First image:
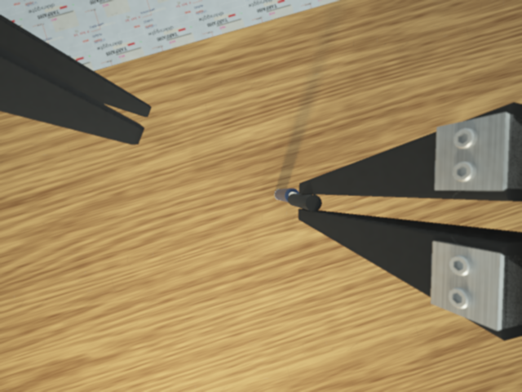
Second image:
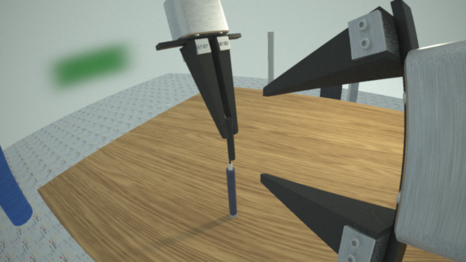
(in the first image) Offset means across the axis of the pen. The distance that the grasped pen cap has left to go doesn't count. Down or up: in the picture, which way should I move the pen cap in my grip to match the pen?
up
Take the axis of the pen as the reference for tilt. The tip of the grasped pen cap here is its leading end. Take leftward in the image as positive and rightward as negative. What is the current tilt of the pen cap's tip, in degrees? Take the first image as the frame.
2.1°
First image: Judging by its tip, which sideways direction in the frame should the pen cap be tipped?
Right
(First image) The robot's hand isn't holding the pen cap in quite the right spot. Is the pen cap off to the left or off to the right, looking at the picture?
It's off to the left.
